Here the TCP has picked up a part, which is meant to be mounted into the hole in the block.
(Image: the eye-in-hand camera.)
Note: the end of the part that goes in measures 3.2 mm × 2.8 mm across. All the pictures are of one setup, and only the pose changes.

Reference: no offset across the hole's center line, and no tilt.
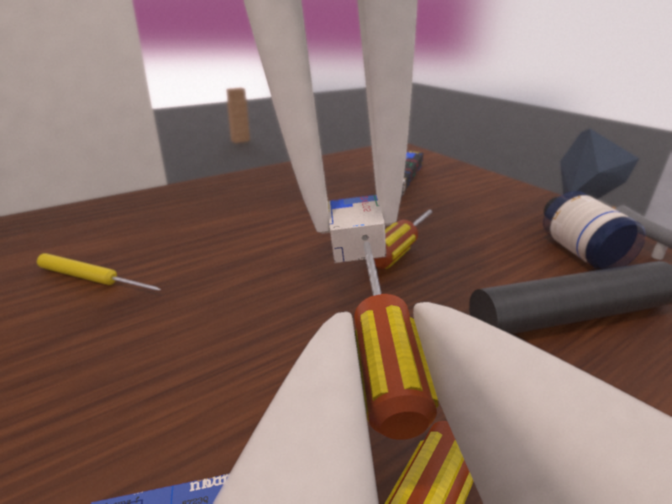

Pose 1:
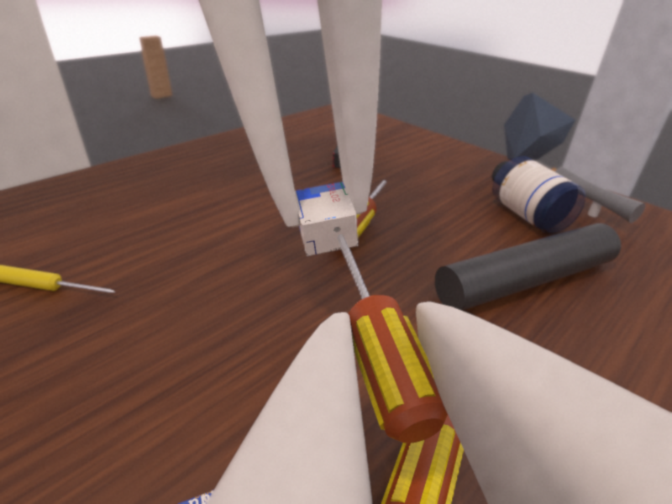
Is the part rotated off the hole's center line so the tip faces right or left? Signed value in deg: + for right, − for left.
-2
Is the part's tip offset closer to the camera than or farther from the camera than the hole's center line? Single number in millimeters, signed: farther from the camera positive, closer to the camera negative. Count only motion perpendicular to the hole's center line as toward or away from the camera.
-1.0
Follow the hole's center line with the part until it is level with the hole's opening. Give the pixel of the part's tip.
(337, 227)
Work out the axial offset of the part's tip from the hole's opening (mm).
6.3 mm

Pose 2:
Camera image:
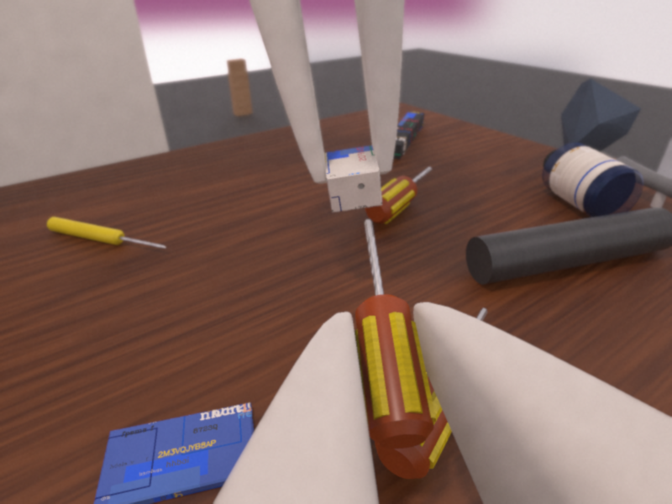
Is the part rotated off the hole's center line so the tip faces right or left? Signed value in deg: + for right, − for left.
2
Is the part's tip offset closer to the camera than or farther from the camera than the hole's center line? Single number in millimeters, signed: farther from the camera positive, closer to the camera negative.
2.6
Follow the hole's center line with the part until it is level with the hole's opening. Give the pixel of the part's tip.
(361, 190)
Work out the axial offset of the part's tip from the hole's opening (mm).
25.7 mm

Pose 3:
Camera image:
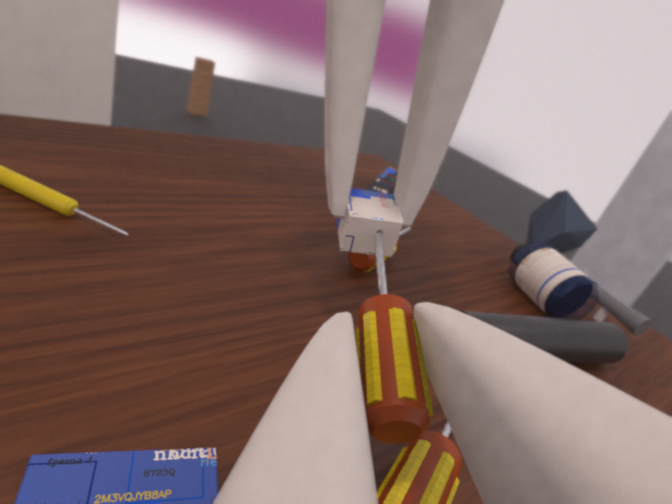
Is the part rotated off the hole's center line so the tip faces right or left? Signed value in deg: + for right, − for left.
5
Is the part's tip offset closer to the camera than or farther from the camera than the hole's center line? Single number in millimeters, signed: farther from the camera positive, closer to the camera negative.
-0.4
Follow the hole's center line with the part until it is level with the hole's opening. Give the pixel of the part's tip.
(376, 232)
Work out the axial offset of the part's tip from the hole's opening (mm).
1.9 mm
